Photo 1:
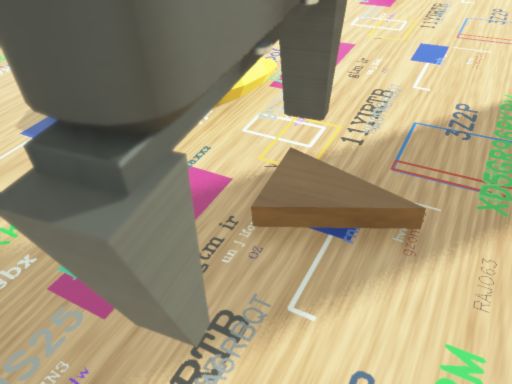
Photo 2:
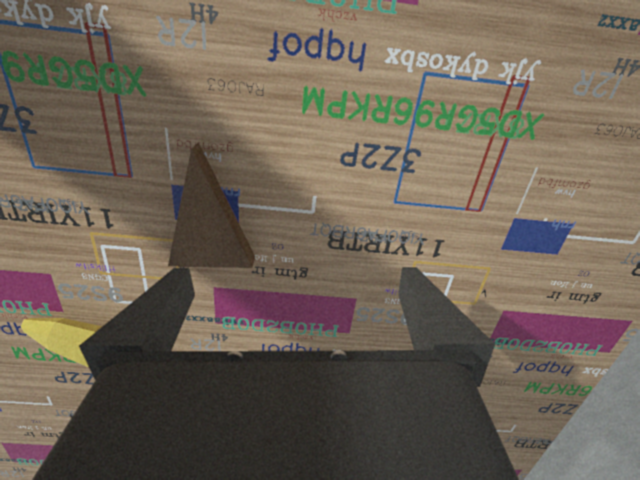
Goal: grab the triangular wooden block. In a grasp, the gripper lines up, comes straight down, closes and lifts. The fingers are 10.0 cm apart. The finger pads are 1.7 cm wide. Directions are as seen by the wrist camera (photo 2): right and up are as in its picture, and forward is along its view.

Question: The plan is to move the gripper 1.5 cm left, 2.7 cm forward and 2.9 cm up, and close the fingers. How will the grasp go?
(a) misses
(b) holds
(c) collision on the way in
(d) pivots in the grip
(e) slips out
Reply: c
